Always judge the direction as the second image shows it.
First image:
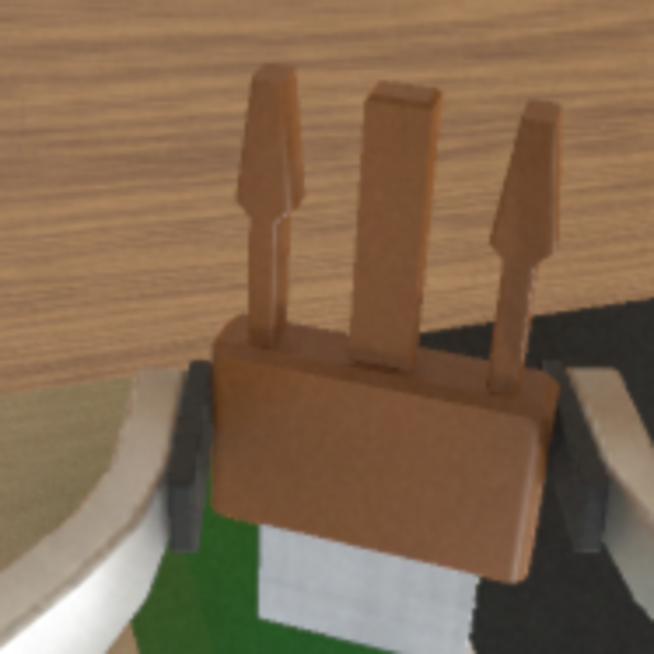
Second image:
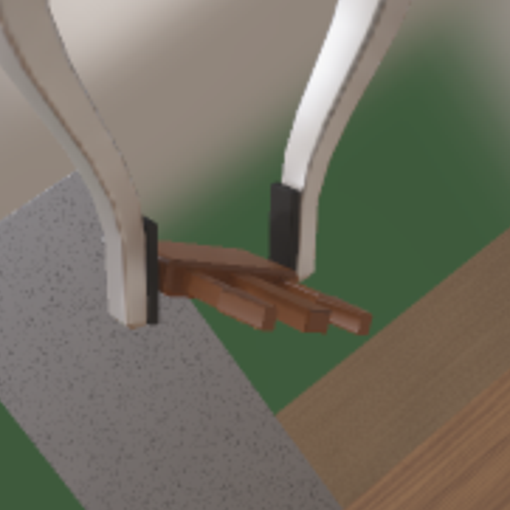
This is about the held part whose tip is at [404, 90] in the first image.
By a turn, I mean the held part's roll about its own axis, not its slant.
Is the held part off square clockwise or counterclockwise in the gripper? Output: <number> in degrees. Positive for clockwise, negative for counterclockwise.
17
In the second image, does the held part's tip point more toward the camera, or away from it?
toward
